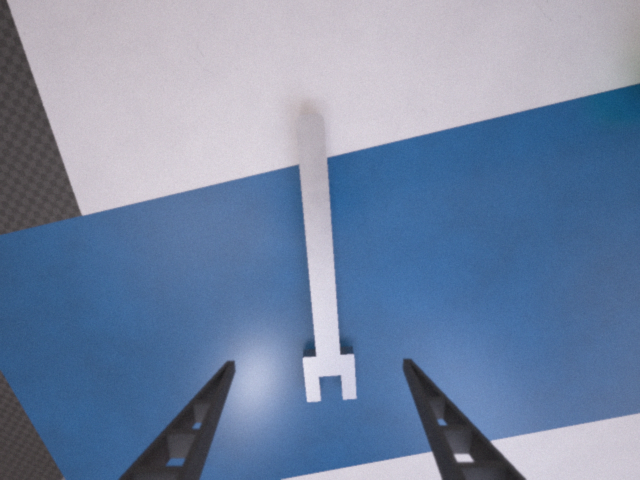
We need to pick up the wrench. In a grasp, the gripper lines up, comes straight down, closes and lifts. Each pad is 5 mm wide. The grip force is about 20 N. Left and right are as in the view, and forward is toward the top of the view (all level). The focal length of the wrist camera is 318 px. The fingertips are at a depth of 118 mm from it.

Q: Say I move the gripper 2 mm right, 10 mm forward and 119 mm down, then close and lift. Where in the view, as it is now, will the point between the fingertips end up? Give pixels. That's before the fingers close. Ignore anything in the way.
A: (320, 246)

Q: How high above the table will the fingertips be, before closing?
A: 6 mm

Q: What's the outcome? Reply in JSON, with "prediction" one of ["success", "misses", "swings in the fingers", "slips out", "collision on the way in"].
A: {"prediction": "success"}

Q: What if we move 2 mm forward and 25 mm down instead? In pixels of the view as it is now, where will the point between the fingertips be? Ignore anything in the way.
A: (318, 325)

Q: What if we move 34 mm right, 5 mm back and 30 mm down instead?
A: (391, 331)

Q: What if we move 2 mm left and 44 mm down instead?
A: (313, 308)

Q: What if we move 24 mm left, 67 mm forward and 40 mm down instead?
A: (264, 172)
